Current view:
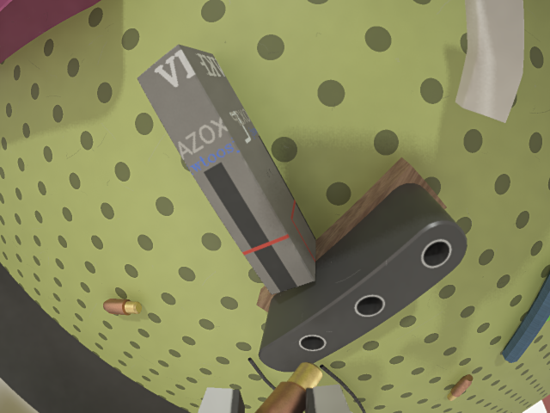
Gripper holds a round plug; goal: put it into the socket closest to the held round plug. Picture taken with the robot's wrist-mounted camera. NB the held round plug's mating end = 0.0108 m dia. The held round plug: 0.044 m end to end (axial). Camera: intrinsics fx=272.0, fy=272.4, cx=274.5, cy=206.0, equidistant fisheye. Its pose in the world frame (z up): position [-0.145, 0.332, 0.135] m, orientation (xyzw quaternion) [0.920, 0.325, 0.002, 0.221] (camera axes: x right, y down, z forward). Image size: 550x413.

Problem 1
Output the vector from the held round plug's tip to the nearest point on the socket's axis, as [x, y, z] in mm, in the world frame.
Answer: [1.6, -3.1, 0.0]
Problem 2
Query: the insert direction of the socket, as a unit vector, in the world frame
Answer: [0.00, 0.00, -1.00]
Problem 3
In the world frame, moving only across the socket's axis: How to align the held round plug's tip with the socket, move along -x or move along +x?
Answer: +x
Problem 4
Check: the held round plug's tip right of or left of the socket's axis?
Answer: Right
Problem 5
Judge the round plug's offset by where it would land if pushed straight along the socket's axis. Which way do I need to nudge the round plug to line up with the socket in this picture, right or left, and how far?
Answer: Left, 0.8 mm
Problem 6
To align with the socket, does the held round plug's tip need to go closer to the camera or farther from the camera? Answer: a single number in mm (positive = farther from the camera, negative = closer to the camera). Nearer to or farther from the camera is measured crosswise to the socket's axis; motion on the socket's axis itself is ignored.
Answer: 3.3
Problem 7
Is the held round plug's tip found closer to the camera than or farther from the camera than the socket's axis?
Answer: Closer
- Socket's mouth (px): (312,343)
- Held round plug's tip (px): (312,368)
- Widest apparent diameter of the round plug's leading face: 18 px
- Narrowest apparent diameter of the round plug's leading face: 9 px
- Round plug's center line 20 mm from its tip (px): (286,404)
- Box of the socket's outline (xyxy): [300, 336, 324, 349]
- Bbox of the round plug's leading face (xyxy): [305, 362, 320, 374]
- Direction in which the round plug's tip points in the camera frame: [0.57, -0.35, 0.74]
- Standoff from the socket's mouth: 16.3 mm
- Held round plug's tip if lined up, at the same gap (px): (310,372)
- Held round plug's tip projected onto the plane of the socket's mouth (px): (314,338)
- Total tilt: 26.9°
